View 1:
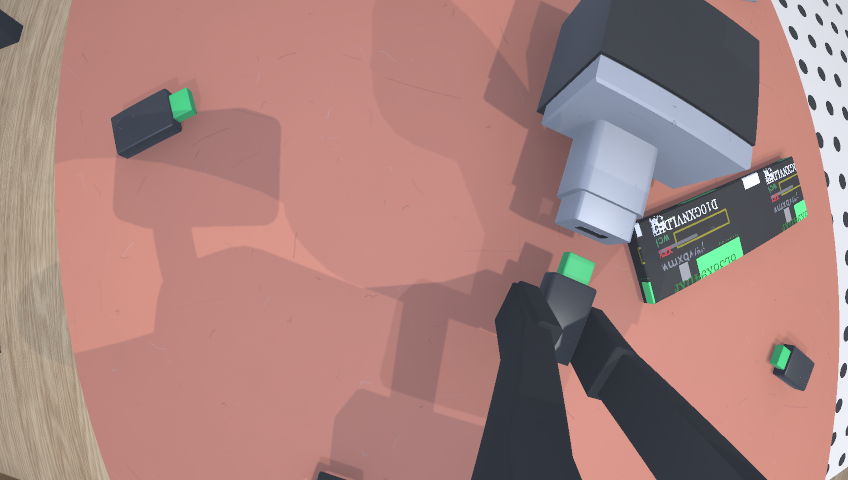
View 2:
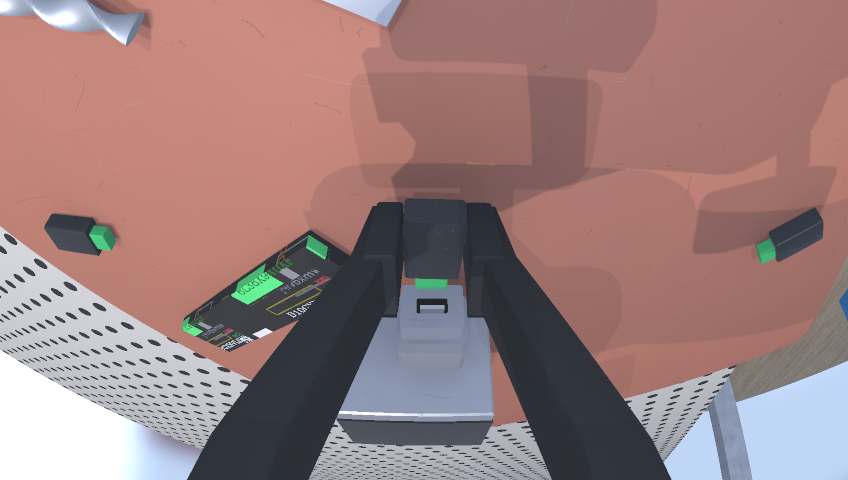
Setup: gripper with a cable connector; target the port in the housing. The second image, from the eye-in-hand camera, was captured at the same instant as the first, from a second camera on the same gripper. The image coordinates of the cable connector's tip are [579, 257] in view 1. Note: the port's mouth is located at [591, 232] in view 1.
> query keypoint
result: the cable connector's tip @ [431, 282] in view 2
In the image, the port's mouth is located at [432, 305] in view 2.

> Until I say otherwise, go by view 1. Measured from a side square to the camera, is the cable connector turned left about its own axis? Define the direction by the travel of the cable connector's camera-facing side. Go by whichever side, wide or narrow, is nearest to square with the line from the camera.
no

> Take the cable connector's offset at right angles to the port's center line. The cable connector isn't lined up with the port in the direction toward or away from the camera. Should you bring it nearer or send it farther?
Nearer

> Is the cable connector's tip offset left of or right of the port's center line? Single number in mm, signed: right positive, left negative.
-1.5

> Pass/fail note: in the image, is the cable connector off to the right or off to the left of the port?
Off to the left
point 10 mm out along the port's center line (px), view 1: [583, 260]
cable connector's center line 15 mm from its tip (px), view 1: [564, 298]
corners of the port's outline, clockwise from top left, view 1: [574, 227], [582, 225], [609, 237], [600, 238]
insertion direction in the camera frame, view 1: [0.34, -0.94, 0.08]
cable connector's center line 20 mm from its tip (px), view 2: [433, 246]
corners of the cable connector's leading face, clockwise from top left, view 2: [415, 274], [446, 275], [446, 289], [414, 289]
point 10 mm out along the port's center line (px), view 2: [432, 290]
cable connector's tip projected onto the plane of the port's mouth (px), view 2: [431, 295]
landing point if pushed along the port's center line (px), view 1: [586, 233]
